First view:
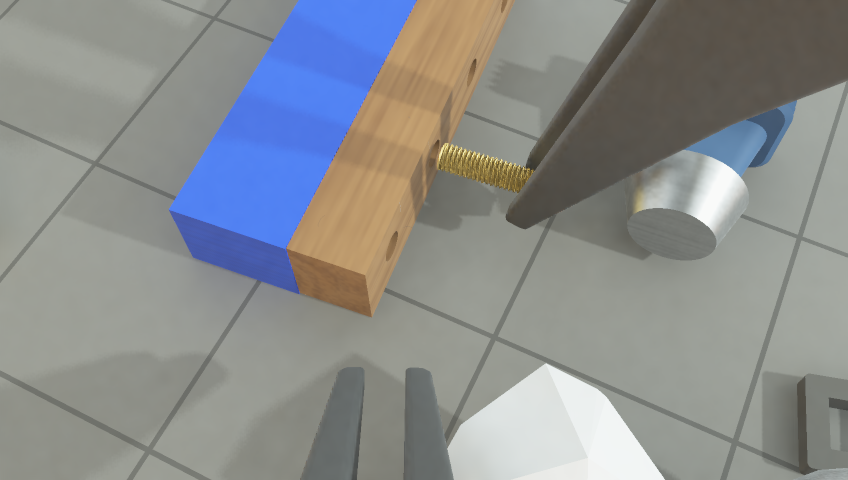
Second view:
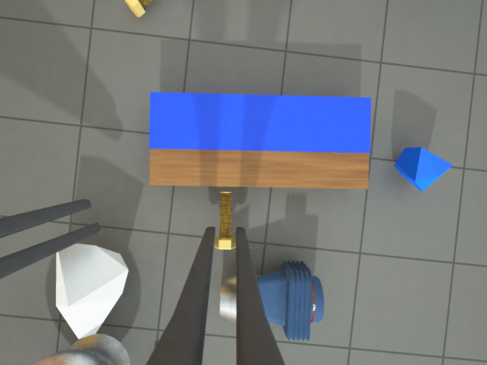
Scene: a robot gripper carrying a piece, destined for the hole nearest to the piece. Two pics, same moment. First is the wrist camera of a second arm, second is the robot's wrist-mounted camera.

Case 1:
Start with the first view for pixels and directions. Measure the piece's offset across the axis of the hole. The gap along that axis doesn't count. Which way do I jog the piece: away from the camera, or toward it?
away

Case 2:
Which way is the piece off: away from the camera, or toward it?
toward

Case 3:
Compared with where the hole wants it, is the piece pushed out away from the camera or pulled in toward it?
Pulled in
